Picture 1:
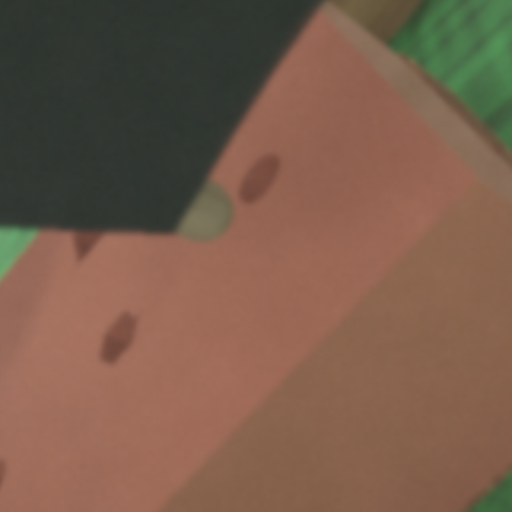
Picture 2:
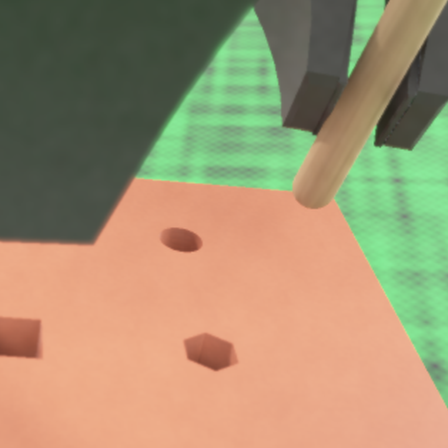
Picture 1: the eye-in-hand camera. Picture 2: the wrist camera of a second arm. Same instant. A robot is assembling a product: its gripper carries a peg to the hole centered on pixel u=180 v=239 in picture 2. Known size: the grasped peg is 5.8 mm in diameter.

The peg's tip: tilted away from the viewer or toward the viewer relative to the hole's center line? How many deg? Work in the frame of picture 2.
2° away
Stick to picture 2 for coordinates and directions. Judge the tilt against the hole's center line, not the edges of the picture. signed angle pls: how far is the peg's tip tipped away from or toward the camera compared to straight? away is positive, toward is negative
+2°
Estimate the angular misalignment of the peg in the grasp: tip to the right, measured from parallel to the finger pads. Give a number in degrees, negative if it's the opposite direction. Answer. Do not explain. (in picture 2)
-10
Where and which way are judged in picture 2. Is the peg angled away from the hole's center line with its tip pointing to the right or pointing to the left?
left
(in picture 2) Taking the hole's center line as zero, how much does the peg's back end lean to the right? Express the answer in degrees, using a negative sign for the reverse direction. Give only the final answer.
10
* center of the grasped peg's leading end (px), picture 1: (225, 220)
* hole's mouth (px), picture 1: (258, 178)
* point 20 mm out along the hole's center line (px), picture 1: (112, 78)
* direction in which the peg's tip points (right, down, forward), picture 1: [0.81, 0.35, 0.47]
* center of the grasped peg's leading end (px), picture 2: (305, 203)
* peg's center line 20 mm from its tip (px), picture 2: (372, 82)
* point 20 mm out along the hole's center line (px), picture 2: (209, 115)
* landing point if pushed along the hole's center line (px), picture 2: (290, 253)
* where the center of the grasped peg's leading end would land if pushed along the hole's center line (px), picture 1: (291, 264)
